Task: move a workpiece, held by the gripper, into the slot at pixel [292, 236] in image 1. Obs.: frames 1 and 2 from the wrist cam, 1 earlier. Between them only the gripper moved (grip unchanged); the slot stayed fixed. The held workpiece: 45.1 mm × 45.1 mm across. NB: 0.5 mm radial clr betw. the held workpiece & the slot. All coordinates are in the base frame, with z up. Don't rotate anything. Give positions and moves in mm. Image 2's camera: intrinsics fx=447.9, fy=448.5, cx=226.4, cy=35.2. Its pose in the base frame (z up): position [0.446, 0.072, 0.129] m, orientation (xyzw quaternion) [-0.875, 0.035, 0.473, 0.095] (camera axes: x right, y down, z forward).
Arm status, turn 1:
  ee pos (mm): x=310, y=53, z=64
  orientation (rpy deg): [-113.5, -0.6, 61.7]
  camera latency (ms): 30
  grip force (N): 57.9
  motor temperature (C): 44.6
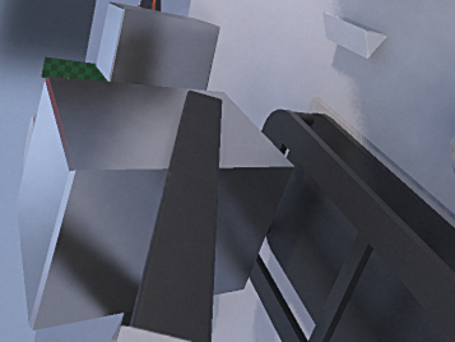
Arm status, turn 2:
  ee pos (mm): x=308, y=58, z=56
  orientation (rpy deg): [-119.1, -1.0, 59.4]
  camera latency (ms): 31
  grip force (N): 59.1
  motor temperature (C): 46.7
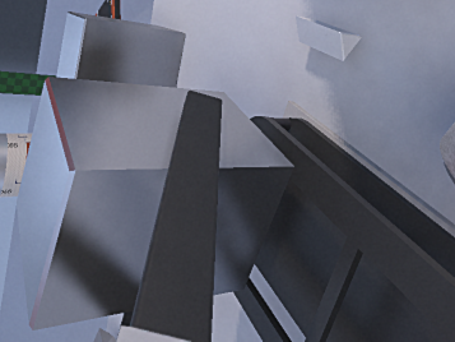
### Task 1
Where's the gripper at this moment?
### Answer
x=308, y=58, z=56
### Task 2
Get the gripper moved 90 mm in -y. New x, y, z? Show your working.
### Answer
Now at x=308, y=58, z=56
Move by x=0, y=-90, z=0
x: 308 + 0 = 308
y: 58 - 90 = -32
z: 56 + 0 = 56
Answer: x=308, y=-32, z=56
